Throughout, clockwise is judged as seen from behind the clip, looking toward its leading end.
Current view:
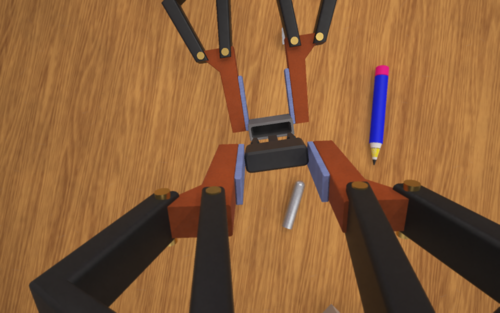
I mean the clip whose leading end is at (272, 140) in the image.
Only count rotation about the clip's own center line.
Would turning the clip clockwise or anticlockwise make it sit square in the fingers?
Clockwise

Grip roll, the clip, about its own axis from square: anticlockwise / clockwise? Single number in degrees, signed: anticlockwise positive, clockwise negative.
6
